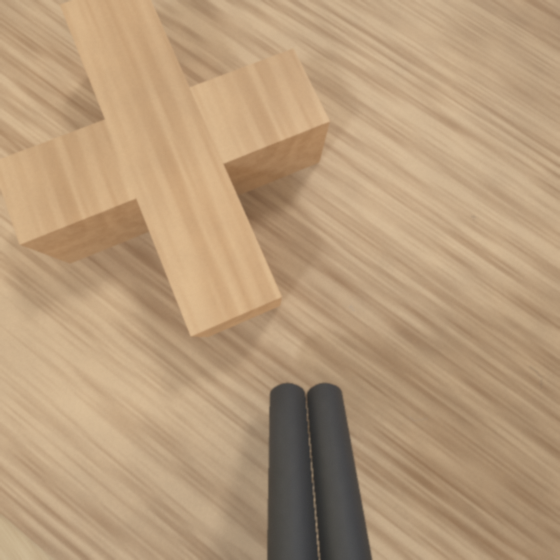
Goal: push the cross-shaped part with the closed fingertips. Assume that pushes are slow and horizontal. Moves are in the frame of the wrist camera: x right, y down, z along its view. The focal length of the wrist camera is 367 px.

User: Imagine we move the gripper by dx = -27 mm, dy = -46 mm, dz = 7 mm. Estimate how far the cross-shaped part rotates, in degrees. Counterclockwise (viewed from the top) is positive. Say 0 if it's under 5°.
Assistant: 0
